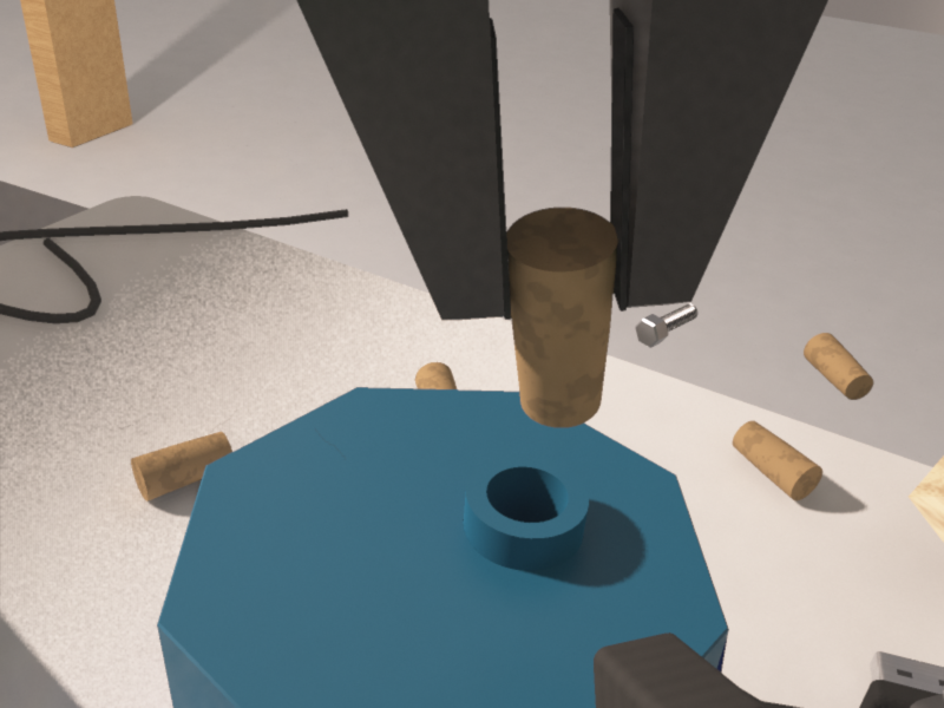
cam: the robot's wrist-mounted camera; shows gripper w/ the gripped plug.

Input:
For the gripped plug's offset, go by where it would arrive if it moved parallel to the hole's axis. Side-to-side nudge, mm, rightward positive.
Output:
-2.7 mm
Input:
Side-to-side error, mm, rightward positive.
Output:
2.7 mm
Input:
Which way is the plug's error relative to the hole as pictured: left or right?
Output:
Right
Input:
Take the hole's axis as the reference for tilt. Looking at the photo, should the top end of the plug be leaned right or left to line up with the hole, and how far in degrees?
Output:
Right, 6°
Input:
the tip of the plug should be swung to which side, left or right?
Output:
left
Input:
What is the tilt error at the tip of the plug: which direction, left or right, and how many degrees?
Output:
Right, 6°
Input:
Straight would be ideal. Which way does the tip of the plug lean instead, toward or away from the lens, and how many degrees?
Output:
Away from the lens, 9°
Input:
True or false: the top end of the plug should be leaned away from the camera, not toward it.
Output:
True
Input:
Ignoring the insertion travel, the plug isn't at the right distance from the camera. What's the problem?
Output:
It's too close to the camera.
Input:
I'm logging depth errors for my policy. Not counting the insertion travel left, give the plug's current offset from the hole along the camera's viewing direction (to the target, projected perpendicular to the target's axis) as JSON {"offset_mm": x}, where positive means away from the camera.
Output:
{"offset_mm": -9.7}
